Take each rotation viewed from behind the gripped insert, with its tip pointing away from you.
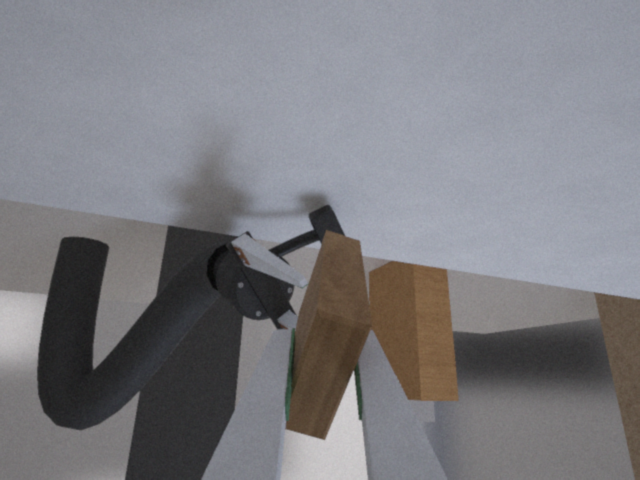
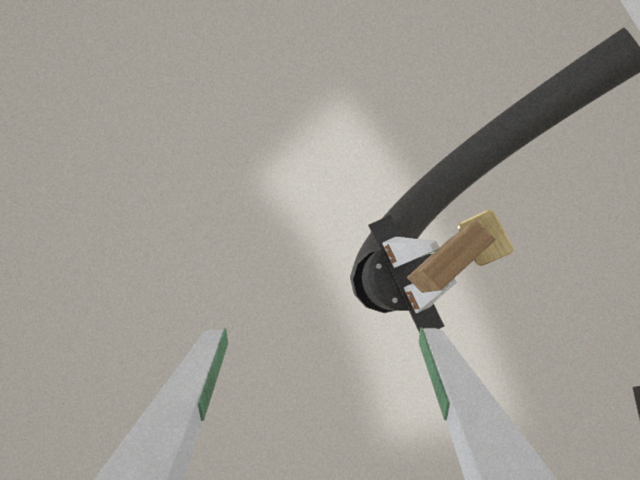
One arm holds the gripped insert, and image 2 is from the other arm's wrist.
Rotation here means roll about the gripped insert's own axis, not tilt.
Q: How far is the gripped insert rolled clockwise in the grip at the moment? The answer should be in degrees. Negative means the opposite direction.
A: 17.8
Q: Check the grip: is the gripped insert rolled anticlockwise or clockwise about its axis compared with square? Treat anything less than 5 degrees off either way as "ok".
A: Clockwise
